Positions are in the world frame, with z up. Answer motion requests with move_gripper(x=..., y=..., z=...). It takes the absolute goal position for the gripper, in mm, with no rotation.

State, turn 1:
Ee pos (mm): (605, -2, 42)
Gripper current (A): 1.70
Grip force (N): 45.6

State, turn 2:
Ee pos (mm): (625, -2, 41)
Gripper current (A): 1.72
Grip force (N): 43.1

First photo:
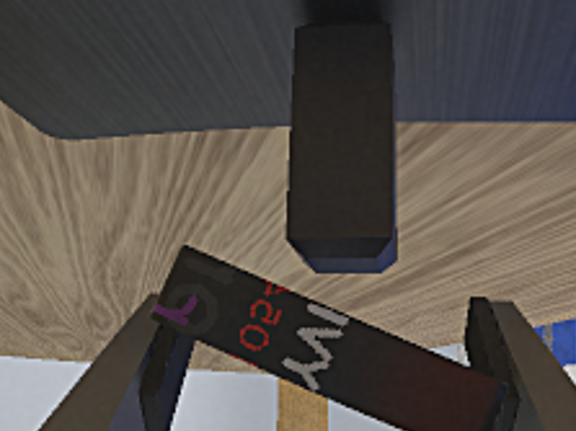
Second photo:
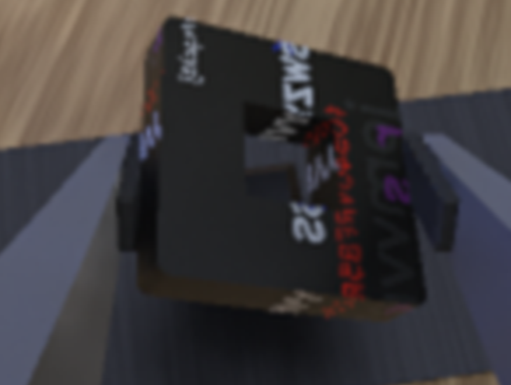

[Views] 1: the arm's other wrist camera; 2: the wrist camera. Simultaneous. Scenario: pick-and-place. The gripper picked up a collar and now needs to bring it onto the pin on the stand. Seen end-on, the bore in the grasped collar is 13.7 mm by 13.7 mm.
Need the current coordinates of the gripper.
(625, -2, 41)
